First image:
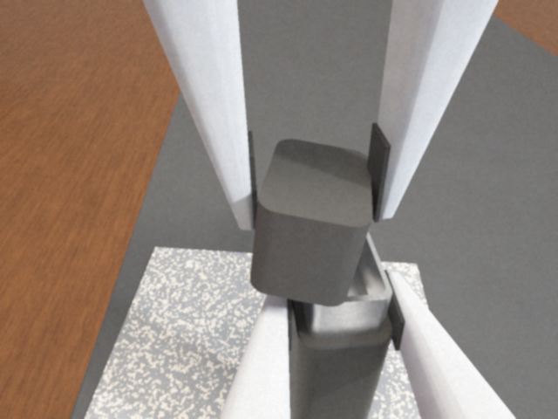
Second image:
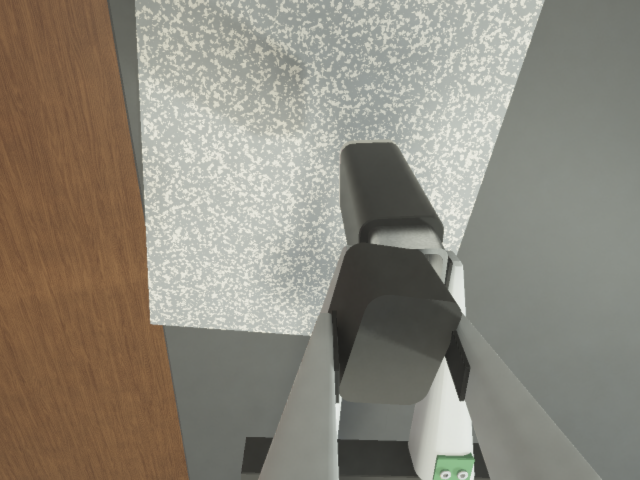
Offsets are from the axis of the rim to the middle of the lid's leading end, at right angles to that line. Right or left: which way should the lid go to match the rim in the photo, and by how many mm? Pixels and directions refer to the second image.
Right, 12.8 mm

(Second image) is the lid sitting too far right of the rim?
no

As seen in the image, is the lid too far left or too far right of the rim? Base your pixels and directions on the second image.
Too far left

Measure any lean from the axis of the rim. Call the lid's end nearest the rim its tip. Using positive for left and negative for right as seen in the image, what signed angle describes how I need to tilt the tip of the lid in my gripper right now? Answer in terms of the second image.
-6°

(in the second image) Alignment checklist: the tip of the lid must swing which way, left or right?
right

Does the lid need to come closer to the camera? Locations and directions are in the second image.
No.

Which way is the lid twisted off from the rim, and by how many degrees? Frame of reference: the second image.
Clockwise, 14°

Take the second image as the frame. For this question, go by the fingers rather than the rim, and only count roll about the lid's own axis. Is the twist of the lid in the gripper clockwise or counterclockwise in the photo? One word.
clockwise
